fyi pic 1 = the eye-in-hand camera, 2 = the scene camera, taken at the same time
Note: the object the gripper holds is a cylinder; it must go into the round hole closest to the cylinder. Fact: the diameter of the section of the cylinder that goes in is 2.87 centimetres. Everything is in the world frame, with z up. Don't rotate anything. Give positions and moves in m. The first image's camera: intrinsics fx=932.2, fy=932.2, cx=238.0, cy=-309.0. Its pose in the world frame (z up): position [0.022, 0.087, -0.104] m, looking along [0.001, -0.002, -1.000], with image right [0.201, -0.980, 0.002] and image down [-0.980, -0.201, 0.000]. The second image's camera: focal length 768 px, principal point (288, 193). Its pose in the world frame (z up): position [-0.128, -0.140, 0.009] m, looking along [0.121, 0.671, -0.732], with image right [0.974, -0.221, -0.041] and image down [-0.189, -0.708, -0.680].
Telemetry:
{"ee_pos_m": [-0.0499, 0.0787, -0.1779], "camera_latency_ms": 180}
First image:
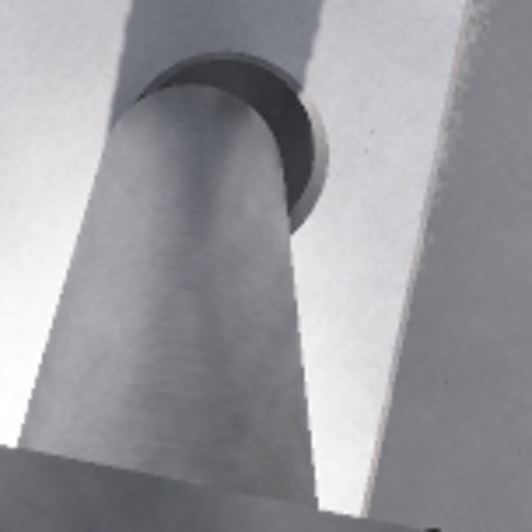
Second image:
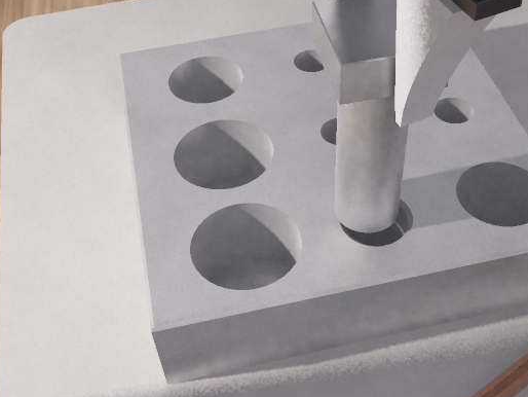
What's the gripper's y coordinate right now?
0.0787 m
